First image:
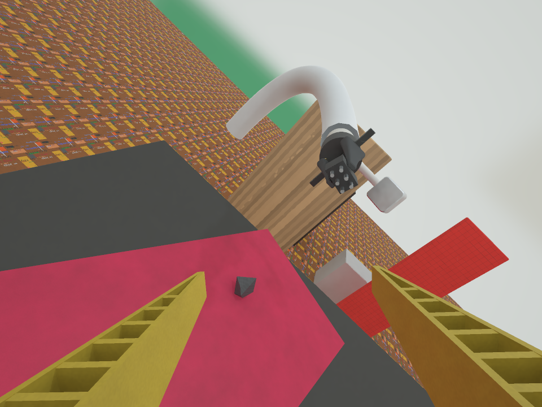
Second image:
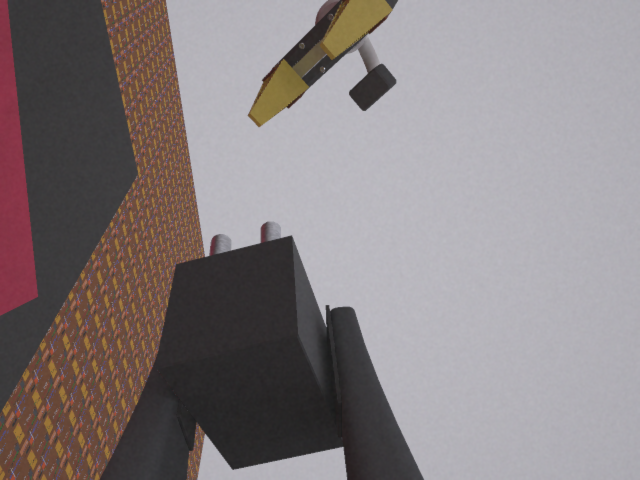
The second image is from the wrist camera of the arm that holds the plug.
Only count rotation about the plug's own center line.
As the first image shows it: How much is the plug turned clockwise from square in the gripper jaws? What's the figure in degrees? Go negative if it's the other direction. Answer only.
+12
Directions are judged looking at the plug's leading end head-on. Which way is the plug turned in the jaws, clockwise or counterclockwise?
Clockwise
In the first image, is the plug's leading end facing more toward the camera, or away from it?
Toward
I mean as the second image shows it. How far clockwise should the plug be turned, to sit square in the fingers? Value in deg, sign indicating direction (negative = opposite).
+12
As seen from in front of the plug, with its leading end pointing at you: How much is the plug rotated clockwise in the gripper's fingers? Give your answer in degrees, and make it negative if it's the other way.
+12
